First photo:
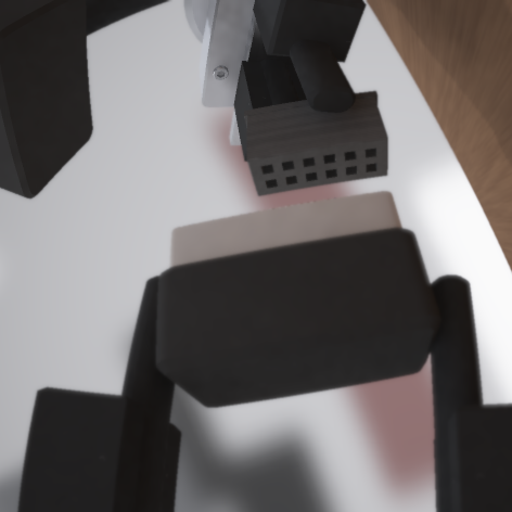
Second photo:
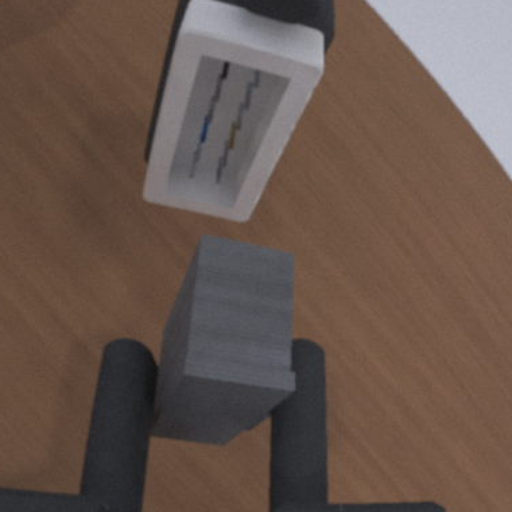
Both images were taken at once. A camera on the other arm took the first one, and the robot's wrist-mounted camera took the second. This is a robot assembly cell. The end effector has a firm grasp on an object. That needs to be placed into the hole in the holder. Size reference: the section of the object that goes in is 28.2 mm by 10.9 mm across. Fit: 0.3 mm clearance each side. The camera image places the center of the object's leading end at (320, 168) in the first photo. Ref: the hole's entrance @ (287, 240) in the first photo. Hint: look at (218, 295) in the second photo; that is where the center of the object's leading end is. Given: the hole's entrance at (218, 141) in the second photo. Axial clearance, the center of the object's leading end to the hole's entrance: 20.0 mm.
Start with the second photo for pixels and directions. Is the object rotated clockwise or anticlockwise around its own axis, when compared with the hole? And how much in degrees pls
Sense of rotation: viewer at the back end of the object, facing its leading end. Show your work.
Across its leading end, its midline runs from (179, 288) to (257, 303)
Matched to the hole, that would run from (179, 288) to (257, 302)
So it's rolled about 1° clockwise
Final answer: 1° clockwise

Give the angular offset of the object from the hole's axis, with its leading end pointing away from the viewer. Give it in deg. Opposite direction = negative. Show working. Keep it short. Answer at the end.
Leading end at (218, 295)
10 mm back along its center line: (212, 365)
If it were straight, that would be at (210, 364)
The difference has a component of 0.6 px away from the viewer
At about 2.89 px/mm, that's 0.6 / 2.89 = 0.2 mm
Its back end leans asin(0.2 / 10) = 1° that way, so its leading end points toward the viewer
Final answer: -1

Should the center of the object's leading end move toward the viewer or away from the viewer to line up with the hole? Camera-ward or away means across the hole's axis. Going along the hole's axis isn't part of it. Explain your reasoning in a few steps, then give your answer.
The second photo: leading end at (218, 295), hole at (218, 141)
The first photo: leading end at (320, 168), hole at (287, 240)
Let g be the gap along the axis, d the offset away from the second photo's camera, and s the offset to the right in the second photo
s ≈ 3.1 mm
In the second photo it looks 20.1 mm out along the axis: 0.72 g + 0.7 d - 0.02 s = 20.1
In the first photo it looks 8.3 mm across the axis (right is positive): 1.0 d - 0.06 s = 8.3
Solving: g = 19.8 mm, d = 8.5 mm
Final answer: Toward

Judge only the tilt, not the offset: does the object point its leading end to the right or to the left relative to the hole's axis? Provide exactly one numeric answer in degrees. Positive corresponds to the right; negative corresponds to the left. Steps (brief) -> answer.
Leading end at (218, 295)
10 mm back along its center line: (212, 365)
If it were straight, that would be at (210, 364)
The difference has a component of 1.7 px to the right
At about 7.86 px/mm, that's 1.7 / 7.86 = 0.2 mm
Its back end leans asin(0.2 / 10) = 1° that way, so its leading end points to the left
Final answer: -1

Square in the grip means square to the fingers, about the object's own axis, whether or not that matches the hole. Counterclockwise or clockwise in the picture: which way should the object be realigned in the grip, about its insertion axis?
counterclockwise

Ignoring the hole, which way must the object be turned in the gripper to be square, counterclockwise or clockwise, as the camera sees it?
It must be turned counterclockwise in the gripper.

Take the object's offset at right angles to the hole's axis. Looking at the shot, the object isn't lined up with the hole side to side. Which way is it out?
Right

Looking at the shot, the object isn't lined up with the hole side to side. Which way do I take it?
Left

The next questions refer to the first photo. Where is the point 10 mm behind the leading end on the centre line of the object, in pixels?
(315, 137)

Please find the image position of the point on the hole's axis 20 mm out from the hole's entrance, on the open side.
(278, 159)

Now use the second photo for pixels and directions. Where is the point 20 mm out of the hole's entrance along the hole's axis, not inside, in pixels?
(199, 259)

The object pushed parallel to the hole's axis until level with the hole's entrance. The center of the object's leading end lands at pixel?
(233, 182)

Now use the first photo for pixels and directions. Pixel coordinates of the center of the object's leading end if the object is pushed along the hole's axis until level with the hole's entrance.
(334, 246)
